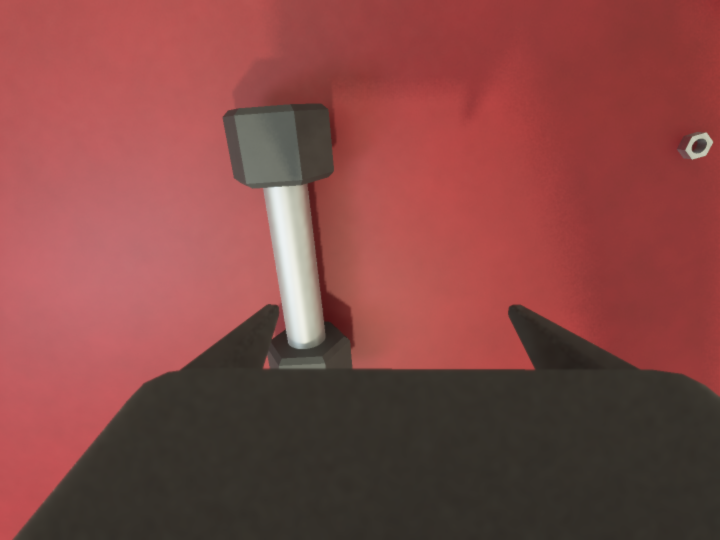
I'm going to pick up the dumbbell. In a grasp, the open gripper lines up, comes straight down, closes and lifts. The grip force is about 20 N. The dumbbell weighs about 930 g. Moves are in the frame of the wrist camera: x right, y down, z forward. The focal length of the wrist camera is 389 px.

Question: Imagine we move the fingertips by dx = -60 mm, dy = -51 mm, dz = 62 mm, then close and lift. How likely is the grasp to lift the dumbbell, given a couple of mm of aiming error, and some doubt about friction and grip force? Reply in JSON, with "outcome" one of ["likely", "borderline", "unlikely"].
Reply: {"outcome": "unlikely"}

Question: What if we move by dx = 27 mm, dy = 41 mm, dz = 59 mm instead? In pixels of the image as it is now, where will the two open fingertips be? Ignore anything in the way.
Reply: (356, 379) and (517, 380)

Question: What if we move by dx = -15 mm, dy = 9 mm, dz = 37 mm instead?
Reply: (262, 321) and (442, 321)

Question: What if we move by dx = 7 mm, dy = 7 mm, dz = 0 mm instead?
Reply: (299, 328) and (528, 328)

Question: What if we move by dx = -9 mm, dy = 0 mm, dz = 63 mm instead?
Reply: (287, 297) and (444, 297)
